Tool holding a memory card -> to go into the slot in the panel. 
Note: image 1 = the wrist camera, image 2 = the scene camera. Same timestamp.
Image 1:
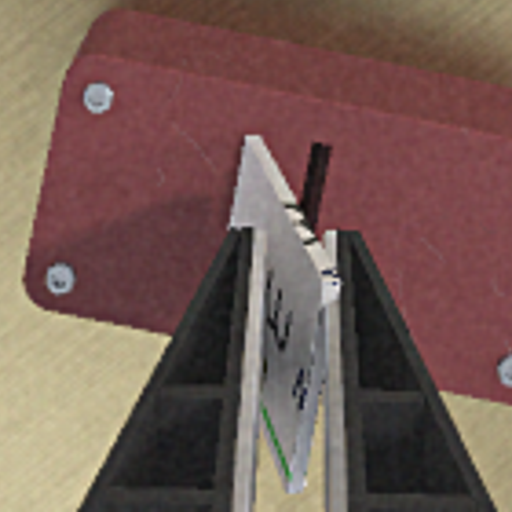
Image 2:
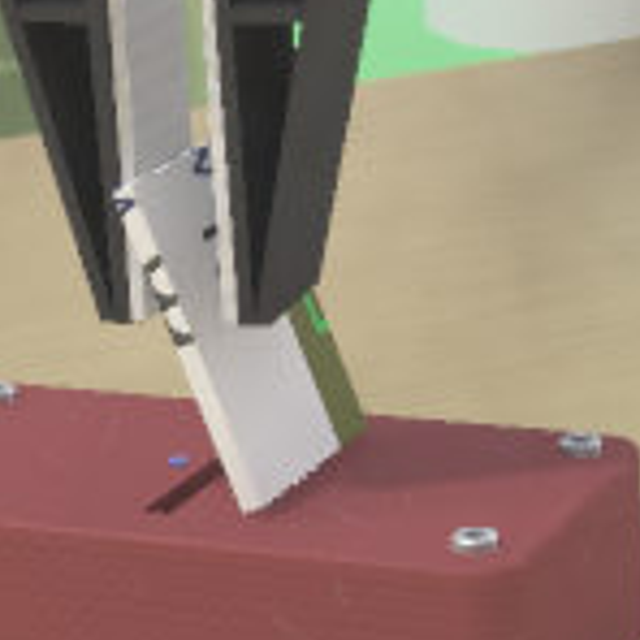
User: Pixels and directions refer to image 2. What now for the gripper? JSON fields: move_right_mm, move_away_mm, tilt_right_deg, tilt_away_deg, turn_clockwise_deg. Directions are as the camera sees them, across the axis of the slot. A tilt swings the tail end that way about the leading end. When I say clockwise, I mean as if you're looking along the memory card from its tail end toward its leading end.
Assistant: {"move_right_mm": -8.6, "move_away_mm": 4.7, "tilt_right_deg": 17, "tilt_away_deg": -10, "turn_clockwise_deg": 1}
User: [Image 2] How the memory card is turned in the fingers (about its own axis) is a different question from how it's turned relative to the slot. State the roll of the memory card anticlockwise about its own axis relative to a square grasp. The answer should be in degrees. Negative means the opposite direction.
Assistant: -10
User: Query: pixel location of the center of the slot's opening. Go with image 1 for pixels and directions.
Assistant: (305, 230)
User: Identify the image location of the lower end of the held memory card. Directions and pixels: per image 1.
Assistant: (237, 219)
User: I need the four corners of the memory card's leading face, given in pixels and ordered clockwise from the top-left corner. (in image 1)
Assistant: (245, 135), (259, 135), (228, 303), (214, 304)
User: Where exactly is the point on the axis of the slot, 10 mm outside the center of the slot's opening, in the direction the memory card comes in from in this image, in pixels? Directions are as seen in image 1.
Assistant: (305, 273)
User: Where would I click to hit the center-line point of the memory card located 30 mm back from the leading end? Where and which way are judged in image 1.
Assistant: (308, 375)
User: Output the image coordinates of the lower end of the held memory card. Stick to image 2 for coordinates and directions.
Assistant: (308, 469)
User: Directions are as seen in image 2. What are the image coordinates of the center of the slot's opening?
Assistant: (217, 467)
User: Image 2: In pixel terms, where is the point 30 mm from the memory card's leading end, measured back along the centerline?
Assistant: (189, 174)
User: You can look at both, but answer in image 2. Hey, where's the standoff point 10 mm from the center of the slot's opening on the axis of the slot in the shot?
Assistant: (208, 368)
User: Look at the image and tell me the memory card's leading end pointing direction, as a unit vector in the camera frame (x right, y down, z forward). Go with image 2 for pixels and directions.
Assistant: [0.35, 0.91, 0.20]
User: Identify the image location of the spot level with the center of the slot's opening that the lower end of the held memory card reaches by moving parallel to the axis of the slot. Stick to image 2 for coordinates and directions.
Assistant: (309, 476)
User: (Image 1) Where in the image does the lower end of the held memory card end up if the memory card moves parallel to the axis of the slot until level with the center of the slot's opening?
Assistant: (237, 216)
